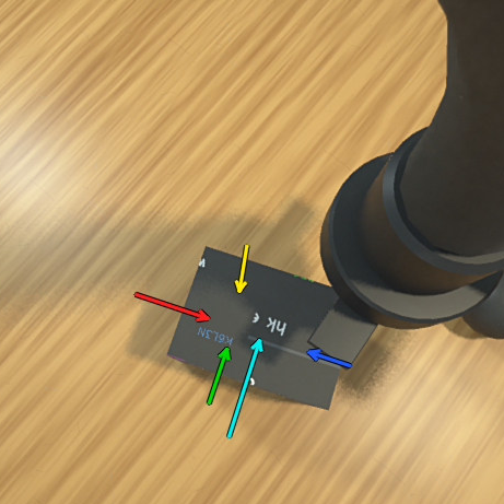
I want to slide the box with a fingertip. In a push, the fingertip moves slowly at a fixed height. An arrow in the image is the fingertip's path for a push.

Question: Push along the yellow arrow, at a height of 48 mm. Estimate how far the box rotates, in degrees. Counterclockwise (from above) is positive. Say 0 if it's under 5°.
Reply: 13
